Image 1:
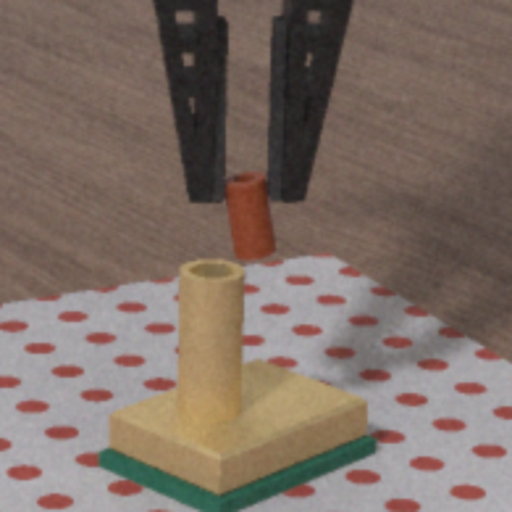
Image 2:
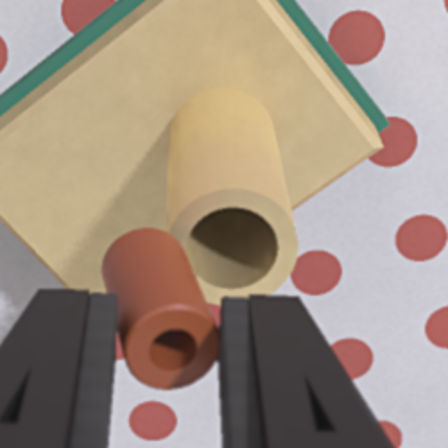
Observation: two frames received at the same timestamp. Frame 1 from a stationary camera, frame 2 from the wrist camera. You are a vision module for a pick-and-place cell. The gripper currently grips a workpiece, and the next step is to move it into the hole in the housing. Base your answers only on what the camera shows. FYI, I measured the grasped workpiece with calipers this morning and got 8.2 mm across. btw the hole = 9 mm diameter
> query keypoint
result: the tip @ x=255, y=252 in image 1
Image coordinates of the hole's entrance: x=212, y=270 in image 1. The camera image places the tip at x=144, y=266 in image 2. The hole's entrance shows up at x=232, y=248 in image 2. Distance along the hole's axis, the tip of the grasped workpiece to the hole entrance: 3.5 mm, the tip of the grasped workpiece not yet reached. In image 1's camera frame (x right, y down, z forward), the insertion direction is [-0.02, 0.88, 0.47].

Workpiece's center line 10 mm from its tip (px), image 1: x=247, y=203
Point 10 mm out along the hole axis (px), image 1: x=213, y=220
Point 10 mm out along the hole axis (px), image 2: x=237, y=299
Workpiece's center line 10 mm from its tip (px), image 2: x=163, y=320
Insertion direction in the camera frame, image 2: [0.00, -0.41, 0.91]
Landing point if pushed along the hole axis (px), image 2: x=145, y=250
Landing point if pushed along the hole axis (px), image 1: x=255, y=269
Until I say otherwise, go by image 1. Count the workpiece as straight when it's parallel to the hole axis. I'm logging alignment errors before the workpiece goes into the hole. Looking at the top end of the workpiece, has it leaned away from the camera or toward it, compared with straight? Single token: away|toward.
toward
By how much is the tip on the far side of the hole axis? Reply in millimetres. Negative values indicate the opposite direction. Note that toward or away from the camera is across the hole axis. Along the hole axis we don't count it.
1.3
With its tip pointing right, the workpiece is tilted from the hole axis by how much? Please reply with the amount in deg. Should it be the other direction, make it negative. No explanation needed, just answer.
10.6
